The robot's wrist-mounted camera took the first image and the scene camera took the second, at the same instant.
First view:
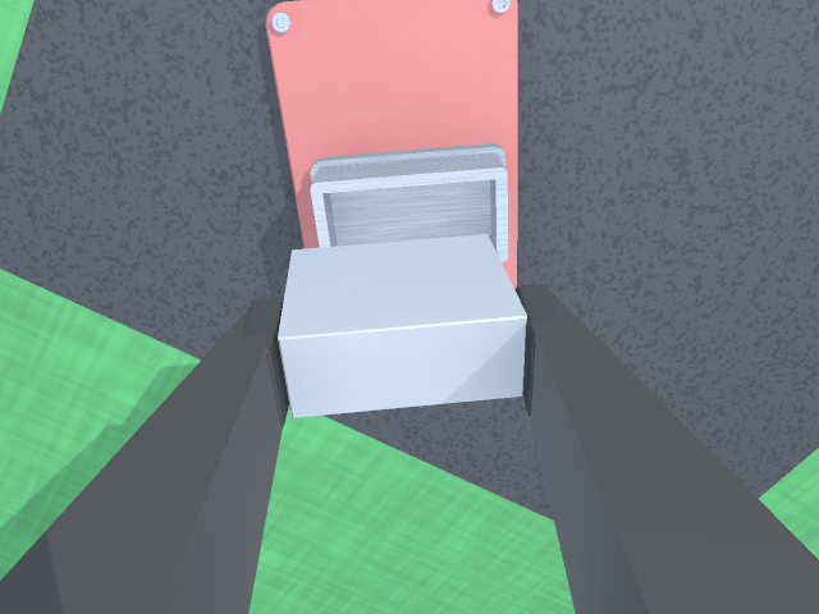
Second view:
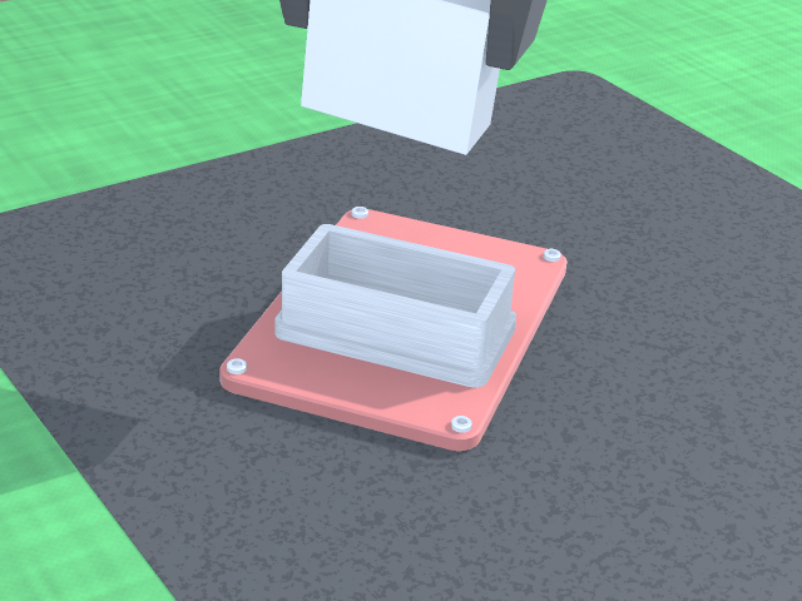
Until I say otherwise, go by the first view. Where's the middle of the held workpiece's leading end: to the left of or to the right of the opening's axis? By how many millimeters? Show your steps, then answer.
Leading end at [392, 276], opening at [412, 224]
Gap along the axis ≈ 48.2 mm
Pushed straight in, it lands at [394, 211]
Its miss has a component of 17.5 px left
Scale that way ≈ 2.99 px/mm
Offset = 17.5 / 2.99 = 5.9 mm
=> left, 5.9 mm
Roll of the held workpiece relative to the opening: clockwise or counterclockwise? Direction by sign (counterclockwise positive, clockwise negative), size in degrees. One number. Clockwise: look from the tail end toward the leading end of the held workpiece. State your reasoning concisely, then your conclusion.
Across its leading end, its midline runs from [297, 284] to [486, 268]
Matched to the opening, that would run from [297, 287] to [486, 266]
So it's rolled about 2° clockwise
=> -2
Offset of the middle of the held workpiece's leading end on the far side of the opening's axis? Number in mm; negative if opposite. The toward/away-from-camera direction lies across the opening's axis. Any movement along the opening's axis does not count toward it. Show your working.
The first view: leading end at [392, 276], opening at [412, 224]
The second view: leading end at [395, 116], opening at [399, 270]
Let g be the gap along the axis, d the offset away from the first view's camera, and s the offset to the right in the first view
s ≈ -5.9 mm
In the first view it looks 13.7 mm out along the axis: 0.37 g + 0.93 d + 0.03 s = 13.7
In the second view it looks 44.4 mm out along the axis: 0.85 g - 0.49 d - 0.2 s = 44.4
Solving: g = 48.4 mm, d = -4.3 mm
=> -4.3
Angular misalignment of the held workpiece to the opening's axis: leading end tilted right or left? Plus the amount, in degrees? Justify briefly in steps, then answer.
Leading end at [392, 276]
30 mm back along its center line: [401, 336]
If it were straight, that would be at [391, 335]
The difference has a component of 10.1 px right
At about 4.4 px/mm, that's 10.1 / 4.4 = 2.3 mm
Its tail end leans asin(2.3 / 30) = 4° that way, so its leading end points left
=> left, 4 degrees
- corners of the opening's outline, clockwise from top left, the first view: [322, 193], [495, 179], [496, 253], [333, 266]
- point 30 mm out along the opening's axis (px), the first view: [413, 262]
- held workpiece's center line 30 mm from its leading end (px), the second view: [408, 20]
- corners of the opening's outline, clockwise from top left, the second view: [329, 230], [501, 269], [476, 313], [296, 271]
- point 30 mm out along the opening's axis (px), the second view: [404, 183]
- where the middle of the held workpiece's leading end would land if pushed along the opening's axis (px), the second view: [388, 258]
